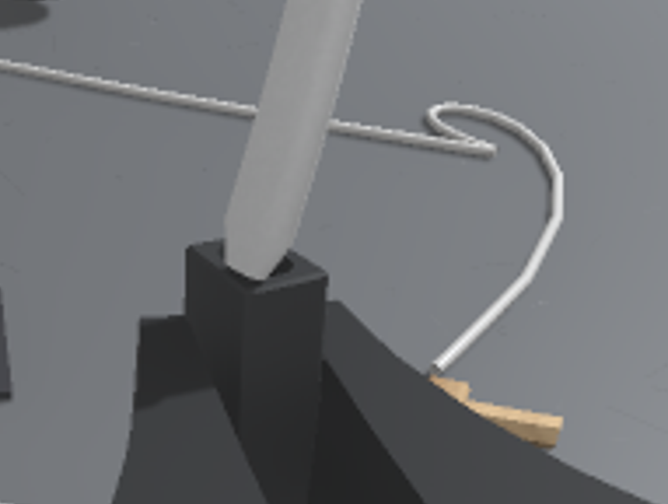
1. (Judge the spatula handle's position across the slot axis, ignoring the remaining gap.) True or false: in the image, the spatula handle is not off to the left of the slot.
False
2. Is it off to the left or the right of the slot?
left
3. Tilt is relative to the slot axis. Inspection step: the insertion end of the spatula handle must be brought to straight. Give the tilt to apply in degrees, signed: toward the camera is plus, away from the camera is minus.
-8.3°
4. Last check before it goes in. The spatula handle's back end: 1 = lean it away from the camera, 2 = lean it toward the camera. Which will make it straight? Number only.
2
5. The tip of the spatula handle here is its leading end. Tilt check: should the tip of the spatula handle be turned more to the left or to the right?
right
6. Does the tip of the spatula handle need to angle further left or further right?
Further right
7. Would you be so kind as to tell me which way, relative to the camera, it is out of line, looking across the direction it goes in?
Toward the camera
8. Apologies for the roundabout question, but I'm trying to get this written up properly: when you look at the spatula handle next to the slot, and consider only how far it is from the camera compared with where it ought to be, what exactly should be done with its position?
Move it farther from the camera
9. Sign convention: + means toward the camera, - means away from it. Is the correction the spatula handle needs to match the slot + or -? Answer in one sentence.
The correction is -.
